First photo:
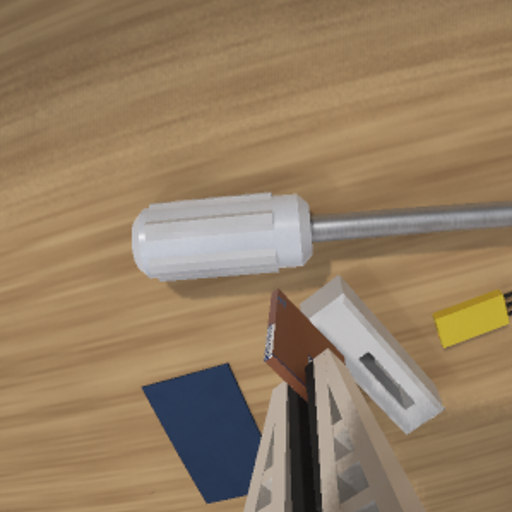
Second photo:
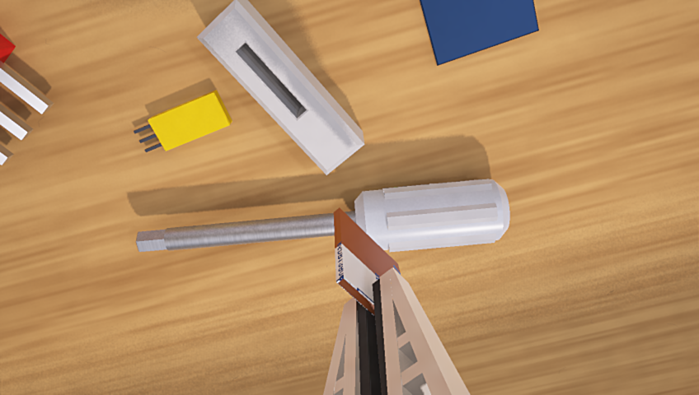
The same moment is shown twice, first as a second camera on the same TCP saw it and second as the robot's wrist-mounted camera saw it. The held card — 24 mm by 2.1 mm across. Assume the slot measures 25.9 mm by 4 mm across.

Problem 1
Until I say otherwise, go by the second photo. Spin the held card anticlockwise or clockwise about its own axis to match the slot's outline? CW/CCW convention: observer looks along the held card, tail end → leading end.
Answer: Clockwise

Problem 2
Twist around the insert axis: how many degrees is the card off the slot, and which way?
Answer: 2°, counterclockwise

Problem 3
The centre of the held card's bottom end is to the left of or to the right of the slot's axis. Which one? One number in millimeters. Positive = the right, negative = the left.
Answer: 31.4

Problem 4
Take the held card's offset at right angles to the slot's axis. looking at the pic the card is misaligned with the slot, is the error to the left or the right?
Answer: to the right

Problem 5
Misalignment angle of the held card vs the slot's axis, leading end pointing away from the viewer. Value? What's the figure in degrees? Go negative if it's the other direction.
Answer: -1

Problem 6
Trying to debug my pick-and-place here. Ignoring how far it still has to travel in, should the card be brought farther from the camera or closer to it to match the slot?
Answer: Closer

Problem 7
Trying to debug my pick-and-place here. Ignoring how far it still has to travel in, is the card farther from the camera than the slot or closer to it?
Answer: Farther
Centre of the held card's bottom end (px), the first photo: x=308, y=325
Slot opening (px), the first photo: x=388, y=382
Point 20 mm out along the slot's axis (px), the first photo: x=398, y=420
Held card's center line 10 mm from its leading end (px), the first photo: x=309, y=345
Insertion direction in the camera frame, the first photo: [0.01, -0.38, 0.93]
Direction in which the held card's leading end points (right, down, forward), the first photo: [0.03, -0.35, 0.94]
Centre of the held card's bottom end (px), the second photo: x=366, y=238
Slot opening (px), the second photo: x=271, y=81
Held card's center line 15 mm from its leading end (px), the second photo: x=371, y=269
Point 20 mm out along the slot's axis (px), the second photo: x=262, y=97
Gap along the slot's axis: 29.9 mm
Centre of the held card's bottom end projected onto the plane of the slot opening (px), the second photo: x=362, y=194
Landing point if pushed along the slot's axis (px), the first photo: x=304, y=276
